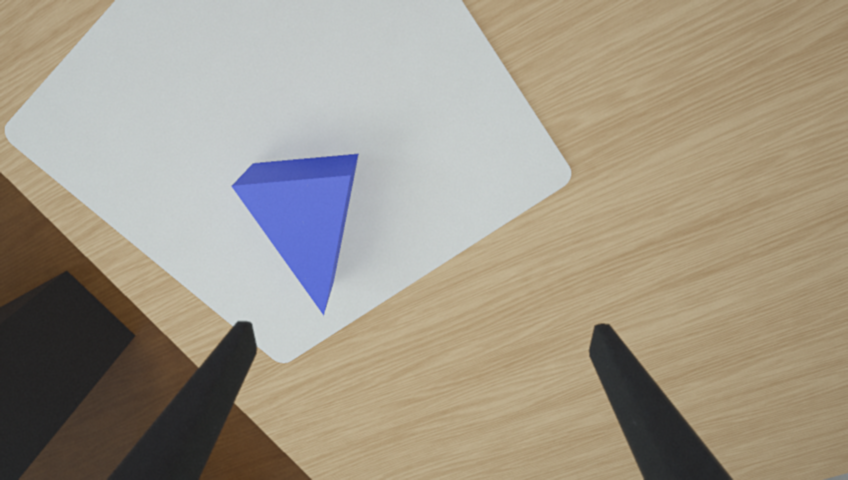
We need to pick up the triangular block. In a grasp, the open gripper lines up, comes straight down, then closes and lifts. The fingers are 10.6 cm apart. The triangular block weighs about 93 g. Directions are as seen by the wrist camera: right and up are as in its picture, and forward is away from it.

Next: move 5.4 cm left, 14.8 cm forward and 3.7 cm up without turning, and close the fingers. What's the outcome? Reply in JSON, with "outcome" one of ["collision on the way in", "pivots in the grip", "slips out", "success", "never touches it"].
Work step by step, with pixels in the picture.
Open fingertips: (254, 228) and (422, 229)
Their height above the table: 0.5 cm
Way in: clear.
The fingers overlap it by 3.1 cm from their tips.
Width at the pads: 3.4 cm
Once gripped, the pads press on it about 20° from head-on.
Weight: about 93 g
Center of mass: (309, 216), 1.5 cm horizontally from the middle of where it's gripped
The pads can hold that.
Answer: {"outcome": "success"}
